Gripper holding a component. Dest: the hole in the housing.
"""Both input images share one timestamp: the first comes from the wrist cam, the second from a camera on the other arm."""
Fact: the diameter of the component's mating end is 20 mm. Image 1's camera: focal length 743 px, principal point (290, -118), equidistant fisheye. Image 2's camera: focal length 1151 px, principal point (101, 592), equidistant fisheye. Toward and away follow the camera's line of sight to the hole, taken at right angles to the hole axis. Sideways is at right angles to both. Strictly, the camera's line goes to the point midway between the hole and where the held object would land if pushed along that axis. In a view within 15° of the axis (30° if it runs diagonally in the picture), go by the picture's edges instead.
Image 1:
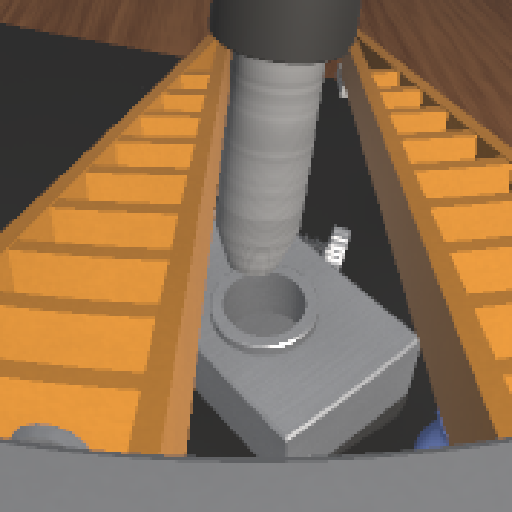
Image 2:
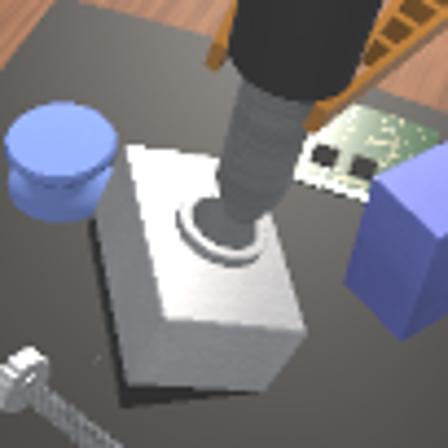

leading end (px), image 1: (252, 260)
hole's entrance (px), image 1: (264, 303)
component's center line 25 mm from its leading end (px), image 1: (263, 177)
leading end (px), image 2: (243, 206)
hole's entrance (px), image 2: (224, 222)
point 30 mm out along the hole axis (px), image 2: (266, 150)
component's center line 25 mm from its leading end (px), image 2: (261, 149)
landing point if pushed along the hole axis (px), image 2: (226, 235)
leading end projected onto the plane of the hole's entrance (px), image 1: (253, 289)
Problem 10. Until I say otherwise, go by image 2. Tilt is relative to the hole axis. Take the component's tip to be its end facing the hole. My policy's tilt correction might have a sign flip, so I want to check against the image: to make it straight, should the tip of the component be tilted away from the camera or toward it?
The tip should be tilted toward the camera.
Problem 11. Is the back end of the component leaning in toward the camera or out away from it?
toward
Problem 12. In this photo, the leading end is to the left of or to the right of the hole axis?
right
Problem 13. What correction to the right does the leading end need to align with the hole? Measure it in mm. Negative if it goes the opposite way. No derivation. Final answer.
-2.3
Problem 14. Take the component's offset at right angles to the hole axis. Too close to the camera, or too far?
Too close.
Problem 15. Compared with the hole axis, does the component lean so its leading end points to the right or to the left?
right
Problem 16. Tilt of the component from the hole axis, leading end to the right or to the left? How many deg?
right, 7.9°
